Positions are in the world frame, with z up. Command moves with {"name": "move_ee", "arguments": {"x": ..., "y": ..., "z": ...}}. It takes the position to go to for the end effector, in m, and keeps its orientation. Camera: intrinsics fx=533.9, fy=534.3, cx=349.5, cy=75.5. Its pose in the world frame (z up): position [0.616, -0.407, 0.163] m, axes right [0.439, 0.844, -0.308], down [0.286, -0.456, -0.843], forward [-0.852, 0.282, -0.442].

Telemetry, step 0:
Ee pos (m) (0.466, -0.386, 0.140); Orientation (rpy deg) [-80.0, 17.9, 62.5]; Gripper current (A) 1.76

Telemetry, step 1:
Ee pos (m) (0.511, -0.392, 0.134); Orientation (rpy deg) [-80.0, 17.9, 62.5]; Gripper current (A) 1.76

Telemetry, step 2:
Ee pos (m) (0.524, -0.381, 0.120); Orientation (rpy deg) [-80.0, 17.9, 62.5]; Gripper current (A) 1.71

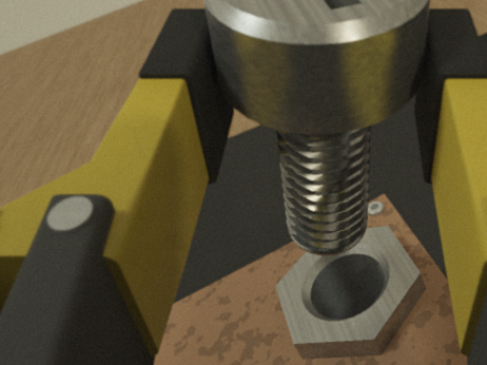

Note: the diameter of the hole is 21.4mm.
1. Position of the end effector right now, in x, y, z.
(0.524, -0.381, 0.120)

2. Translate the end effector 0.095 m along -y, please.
{"name": "move_ee", "arguments": {"x": 0.524, "y": -0.476, "z": 0.120}}

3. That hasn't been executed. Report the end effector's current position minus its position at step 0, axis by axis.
(0.058, 0.005, -0.020)

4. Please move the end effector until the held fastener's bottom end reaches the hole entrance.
{"name": "move_ee", "arguments": {"x": 0.518, "y": -0.382, "z": 0.095}}
